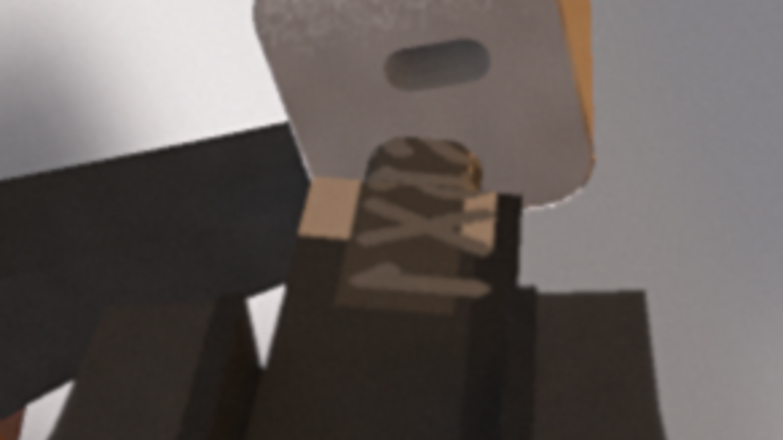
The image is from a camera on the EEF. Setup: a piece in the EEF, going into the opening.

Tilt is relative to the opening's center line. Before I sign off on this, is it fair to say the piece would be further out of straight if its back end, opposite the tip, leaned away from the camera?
No
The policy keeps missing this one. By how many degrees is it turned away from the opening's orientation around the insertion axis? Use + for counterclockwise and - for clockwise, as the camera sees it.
-17°
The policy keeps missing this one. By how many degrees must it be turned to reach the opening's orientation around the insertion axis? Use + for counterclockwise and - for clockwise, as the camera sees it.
17°
